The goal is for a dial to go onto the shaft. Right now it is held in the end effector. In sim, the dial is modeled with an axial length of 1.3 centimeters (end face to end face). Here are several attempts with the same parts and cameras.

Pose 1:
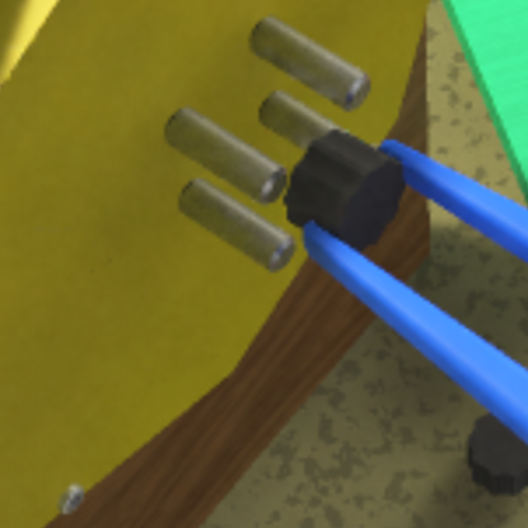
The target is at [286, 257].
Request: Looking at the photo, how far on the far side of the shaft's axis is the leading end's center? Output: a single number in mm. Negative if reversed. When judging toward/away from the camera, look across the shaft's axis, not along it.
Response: -20.2
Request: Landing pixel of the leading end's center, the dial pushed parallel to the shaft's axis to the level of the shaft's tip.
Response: [301, 166]

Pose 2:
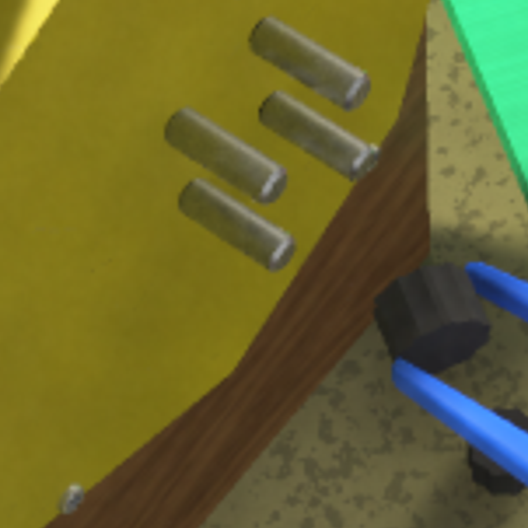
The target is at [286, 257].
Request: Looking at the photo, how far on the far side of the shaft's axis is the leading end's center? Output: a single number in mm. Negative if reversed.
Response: 8.4
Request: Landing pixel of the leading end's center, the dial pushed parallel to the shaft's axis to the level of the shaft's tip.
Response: [321, 228]

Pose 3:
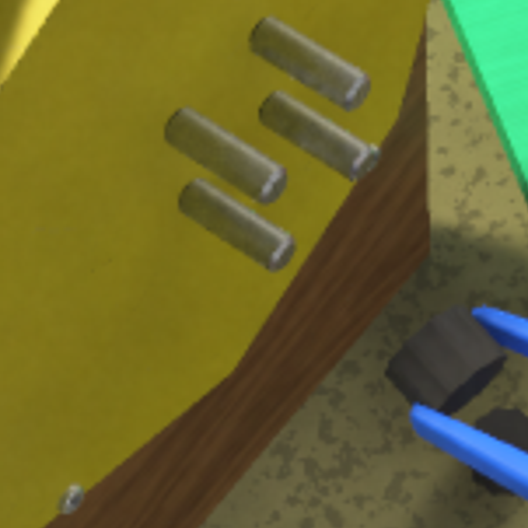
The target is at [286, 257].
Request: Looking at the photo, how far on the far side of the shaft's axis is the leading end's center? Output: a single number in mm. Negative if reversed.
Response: 2.1
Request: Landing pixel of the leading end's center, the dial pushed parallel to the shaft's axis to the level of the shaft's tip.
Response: [292, 253]

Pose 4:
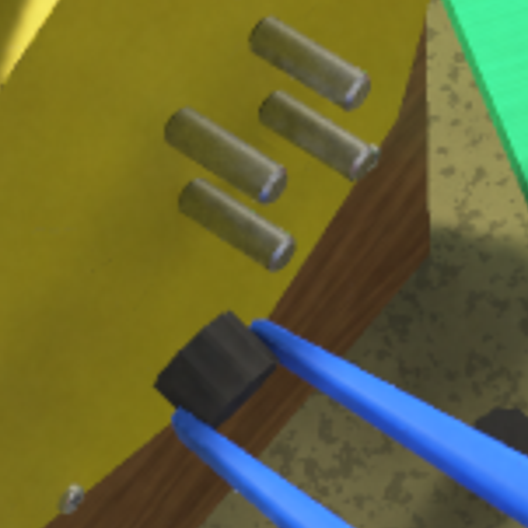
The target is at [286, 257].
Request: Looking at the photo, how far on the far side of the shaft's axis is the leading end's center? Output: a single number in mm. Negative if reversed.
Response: -23.9
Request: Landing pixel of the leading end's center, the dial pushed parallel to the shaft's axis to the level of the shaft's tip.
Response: [178, 338]

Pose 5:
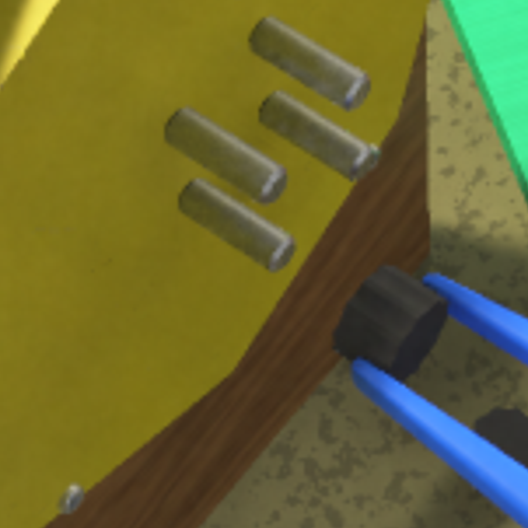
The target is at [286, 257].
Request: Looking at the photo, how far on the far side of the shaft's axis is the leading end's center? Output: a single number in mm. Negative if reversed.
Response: 0.0
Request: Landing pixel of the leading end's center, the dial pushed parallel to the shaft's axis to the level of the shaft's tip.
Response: [286, 257]

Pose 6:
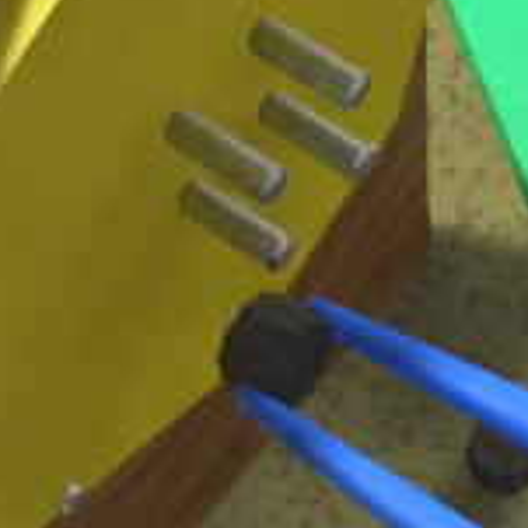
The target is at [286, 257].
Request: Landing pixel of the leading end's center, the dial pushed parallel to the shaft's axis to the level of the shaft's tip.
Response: [241, 330]

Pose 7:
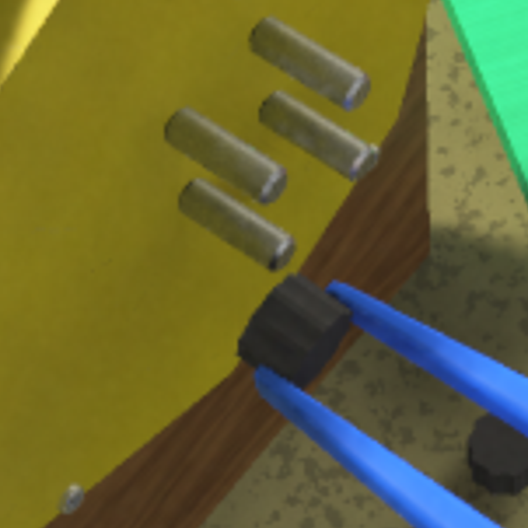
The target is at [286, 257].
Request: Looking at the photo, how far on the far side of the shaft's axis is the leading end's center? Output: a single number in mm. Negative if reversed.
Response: -1.0
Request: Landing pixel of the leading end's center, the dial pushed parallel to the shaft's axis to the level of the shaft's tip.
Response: [252, 304]

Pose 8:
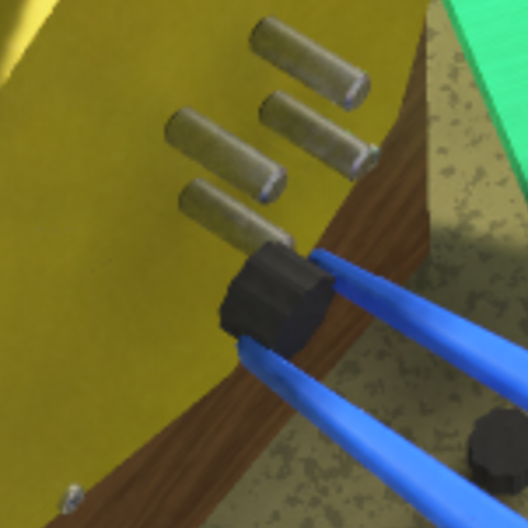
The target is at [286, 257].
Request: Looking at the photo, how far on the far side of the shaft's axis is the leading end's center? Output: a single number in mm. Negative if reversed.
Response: -9.3
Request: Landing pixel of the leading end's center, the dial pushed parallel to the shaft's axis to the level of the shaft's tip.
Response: [248, 283]
